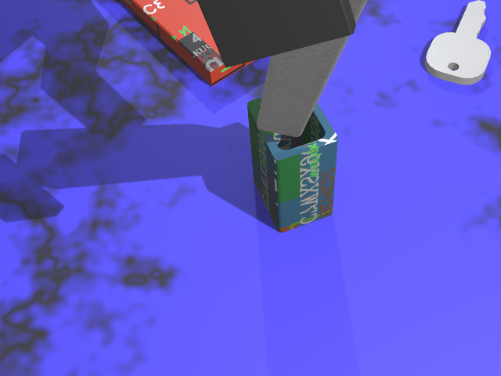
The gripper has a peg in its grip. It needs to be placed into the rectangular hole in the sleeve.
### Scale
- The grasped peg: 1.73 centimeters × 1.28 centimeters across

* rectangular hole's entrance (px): x=291, y=120
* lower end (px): x=284, y=103
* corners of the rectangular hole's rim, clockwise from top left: x=256, y=105, x=301, y=90, x=328, y=136, x=280, y=152
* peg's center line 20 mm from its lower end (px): x=291, y=82
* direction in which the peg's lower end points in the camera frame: [-0.04, 0.16, 0.99]
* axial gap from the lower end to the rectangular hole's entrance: 7 mm
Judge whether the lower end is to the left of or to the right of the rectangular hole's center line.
left
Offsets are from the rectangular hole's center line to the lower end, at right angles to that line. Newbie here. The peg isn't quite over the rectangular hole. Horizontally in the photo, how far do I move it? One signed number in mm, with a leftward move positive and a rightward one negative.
-2 mm
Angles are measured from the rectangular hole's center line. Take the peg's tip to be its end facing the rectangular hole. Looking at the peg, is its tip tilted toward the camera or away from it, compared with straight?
away
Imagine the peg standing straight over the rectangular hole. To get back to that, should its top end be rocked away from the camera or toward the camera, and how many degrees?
Away from the camera, 26 degrees.
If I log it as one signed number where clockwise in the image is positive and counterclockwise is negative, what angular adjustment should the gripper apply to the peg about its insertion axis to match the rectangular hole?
-32°
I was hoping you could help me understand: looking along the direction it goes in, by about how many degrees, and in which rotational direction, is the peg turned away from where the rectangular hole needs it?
32° clockwise
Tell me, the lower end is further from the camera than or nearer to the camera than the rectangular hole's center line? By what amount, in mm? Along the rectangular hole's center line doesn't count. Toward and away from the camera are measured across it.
0 mm
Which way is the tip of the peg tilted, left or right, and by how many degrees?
Left, 6 degrees
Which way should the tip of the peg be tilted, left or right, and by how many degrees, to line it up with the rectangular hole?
Right, 6 degrees
